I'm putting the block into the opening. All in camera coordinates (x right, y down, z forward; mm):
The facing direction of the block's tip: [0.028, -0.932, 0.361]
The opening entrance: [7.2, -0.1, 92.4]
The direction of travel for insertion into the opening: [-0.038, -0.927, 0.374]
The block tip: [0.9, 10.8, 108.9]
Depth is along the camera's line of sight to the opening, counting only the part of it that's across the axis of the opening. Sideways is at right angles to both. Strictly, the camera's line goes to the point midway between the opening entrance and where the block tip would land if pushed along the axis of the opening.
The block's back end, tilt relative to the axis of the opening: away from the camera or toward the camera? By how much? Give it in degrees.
0.6 deg away
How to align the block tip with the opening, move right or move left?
Right
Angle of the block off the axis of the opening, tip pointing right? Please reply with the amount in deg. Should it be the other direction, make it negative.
3.8
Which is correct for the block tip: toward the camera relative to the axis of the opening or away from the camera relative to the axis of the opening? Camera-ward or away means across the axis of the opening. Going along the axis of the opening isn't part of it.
Away
